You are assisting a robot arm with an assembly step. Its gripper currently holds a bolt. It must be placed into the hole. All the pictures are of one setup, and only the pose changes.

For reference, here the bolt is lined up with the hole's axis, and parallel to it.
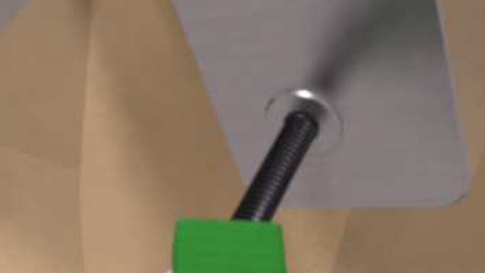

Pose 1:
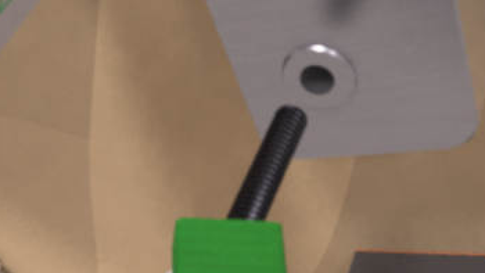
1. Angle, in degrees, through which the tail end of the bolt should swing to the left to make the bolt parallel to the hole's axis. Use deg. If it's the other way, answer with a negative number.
-1
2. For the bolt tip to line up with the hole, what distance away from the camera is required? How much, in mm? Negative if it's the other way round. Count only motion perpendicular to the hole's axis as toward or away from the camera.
2.3
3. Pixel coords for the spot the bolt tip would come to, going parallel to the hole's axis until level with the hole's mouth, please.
[314, 65]

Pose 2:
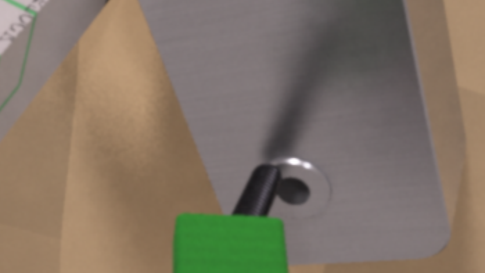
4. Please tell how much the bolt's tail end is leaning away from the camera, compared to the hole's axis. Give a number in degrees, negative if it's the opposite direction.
-13
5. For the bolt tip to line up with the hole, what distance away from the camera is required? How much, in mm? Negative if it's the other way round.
2.0
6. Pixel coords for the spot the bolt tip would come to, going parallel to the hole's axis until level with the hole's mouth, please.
[269, 171]

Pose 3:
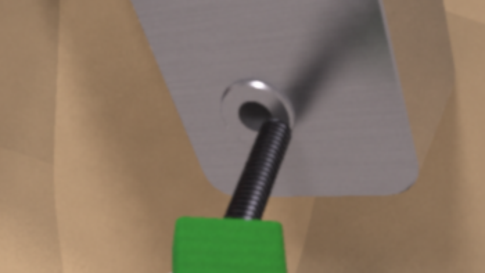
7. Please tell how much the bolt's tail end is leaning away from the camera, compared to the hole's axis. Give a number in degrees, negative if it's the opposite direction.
-5
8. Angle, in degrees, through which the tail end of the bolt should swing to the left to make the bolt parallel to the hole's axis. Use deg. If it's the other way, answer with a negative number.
5
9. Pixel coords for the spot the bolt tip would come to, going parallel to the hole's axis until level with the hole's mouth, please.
[279, 126]

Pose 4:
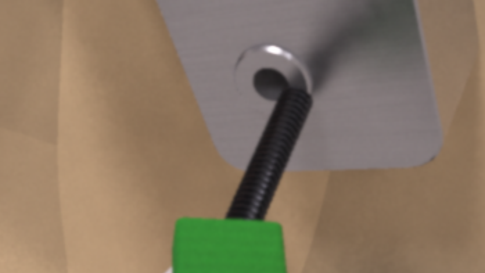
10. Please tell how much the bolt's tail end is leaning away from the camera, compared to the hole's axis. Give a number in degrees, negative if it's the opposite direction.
7
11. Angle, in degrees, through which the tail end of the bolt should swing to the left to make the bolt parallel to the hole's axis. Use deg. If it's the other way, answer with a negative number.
5
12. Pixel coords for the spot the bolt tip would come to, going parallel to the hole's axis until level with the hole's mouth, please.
[299, 94]

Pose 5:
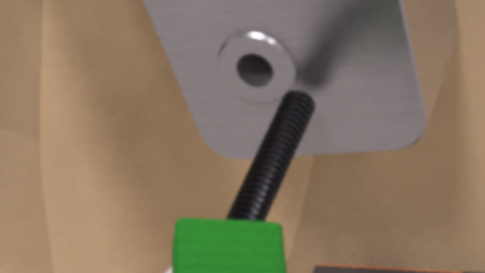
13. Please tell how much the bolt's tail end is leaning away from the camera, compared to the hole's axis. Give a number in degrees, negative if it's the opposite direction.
7
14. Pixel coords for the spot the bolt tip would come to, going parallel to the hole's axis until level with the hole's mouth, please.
[303, 93]

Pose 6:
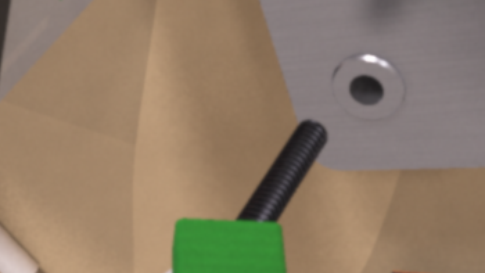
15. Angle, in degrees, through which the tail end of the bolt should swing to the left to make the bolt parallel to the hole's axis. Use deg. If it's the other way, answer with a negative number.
-3
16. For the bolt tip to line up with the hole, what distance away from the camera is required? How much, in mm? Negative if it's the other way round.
1.3
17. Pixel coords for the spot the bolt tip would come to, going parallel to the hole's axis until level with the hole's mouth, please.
[346, 72]

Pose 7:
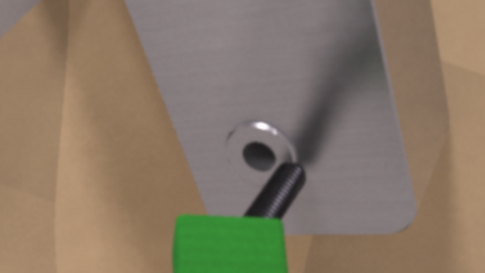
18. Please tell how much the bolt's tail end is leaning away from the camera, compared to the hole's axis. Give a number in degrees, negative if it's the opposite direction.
-10
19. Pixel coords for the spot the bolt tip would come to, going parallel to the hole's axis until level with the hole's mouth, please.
[293, 170]
